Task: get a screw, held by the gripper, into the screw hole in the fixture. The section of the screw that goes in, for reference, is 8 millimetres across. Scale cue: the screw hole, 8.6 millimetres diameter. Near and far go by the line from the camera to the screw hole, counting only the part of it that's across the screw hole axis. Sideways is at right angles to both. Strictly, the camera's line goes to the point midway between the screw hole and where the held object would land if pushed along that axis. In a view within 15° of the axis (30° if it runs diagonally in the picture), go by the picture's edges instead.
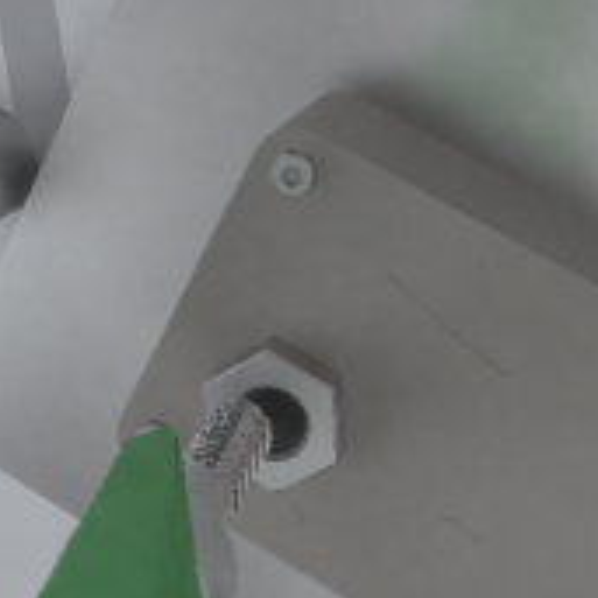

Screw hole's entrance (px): (270, 423)
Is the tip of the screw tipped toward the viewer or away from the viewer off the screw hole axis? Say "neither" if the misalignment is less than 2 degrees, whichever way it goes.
Away
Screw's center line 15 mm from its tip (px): (211, 477)
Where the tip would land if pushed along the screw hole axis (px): (245, 424)
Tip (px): (241, 430)
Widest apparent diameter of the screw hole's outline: 72 px
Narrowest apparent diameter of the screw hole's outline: 63 px
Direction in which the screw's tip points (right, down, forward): [0.25, -0.10, 0.96]
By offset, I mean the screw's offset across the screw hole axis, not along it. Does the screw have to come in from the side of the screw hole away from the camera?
Yes
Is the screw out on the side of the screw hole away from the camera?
Yes
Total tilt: 6 degrees
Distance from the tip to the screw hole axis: 3 mm
